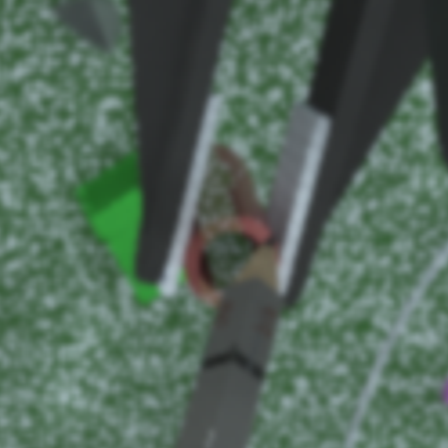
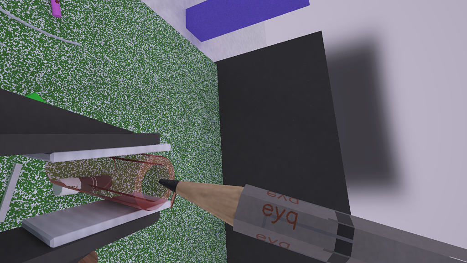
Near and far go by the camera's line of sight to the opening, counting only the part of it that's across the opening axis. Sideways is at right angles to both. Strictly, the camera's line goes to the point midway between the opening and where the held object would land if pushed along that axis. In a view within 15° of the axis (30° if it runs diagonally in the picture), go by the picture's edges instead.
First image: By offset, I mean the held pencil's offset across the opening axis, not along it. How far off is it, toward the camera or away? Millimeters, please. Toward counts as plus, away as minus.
+4.6 mm

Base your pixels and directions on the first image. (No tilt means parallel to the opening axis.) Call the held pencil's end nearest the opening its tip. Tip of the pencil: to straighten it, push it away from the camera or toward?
Away

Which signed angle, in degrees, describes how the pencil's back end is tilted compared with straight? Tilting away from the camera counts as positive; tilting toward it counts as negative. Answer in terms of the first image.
+6°

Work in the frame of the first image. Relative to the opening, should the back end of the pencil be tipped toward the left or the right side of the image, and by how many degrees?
Toward the right side, 17 degrees

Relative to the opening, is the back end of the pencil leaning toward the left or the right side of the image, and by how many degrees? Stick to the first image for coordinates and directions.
Toward the left side, 17 degrees

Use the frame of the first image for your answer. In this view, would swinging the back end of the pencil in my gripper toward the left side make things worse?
Yes

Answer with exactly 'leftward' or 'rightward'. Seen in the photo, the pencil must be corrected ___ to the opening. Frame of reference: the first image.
leftward

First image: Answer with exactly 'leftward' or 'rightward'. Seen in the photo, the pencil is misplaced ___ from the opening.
rightward
